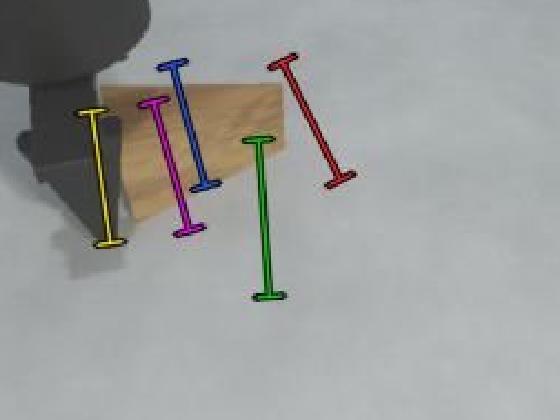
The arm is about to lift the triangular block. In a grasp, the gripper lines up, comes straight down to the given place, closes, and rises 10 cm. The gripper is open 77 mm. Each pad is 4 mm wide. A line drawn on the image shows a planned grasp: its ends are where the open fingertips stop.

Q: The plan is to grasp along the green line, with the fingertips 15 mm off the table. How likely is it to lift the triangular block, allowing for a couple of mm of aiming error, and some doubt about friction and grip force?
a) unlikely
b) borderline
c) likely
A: a
